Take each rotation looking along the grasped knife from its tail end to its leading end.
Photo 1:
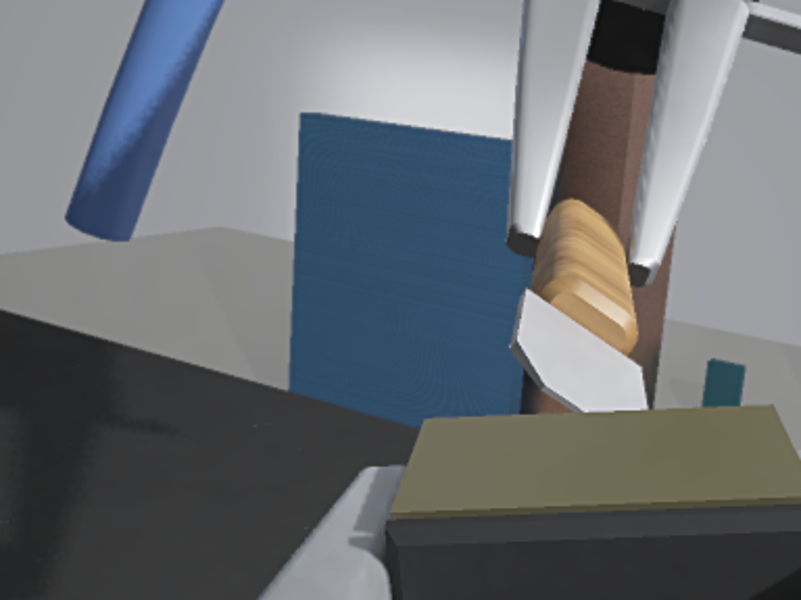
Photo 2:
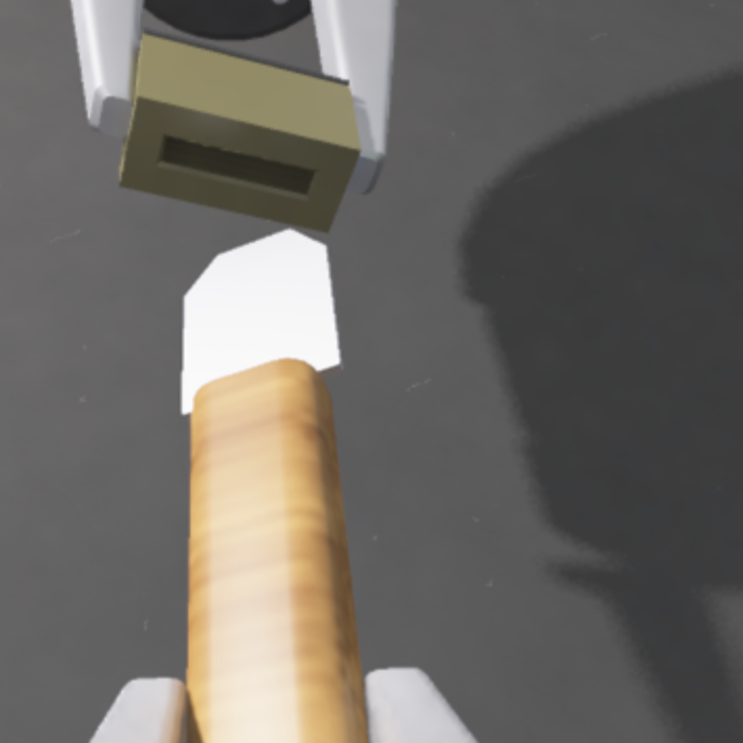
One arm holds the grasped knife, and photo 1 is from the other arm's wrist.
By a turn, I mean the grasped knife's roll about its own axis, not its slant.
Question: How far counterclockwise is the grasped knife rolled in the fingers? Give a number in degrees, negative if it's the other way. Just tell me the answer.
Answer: 20
